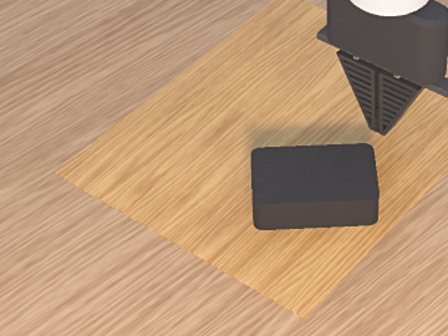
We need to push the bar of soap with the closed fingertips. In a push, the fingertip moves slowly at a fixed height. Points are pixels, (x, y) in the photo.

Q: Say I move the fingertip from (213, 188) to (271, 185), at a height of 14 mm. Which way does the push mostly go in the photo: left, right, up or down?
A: right

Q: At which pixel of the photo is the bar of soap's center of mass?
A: (314, 186)

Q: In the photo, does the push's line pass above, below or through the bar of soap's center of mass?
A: Through it

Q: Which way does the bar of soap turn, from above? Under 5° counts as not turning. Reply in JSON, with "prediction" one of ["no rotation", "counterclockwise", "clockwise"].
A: {"prediction": "no rotation"}
